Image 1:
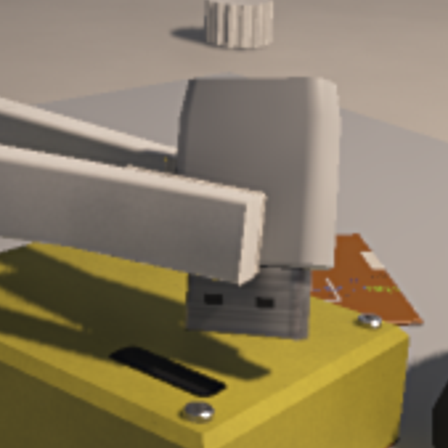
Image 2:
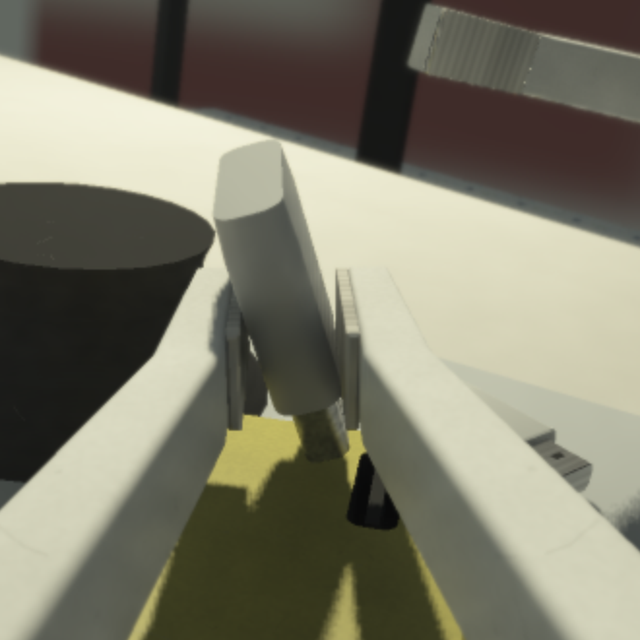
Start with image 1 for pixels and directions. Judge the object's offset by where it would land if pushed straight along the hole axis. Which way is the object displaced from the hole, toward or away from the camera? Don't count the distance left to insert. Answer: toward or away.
away

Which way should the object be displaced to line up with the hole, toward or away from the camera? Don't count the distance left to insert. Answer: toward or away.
toward

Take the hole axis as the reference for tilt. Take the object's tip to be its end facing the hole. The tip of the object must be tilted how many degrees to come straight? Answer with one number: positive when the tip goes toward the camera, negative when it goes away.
-21°

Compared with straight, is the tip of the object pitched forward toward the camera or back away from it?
The tip is pitched forward toward the camera.

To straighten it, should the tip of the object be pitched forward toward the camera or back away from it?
The tip should be pitched back away from the camera.

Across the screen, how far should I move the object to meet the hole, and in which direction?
12 mm to the left
